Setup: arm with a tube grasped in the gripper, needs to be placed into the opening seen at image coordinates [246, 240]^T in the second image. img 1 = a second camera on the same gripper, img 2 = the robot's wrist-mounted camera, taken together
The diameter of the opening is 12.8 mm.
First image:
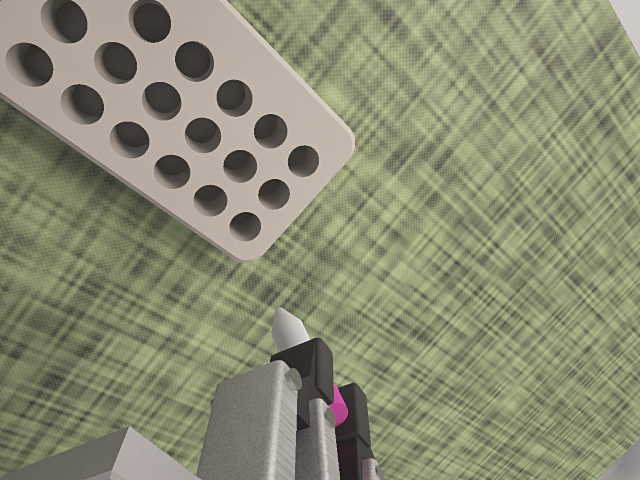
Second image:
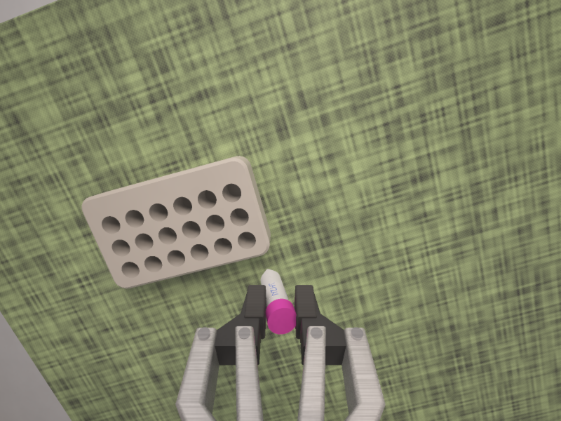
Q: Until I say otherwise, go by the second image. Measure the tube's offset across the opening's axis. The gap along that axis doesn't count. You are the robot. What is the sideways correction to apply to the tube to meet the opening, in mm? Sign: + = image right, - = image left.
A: -17 mm

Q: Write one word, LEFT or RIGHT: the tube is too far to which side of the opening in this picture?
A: RIGHT

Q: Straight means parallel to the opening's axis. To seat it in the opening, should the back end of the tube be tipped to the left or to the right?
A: left
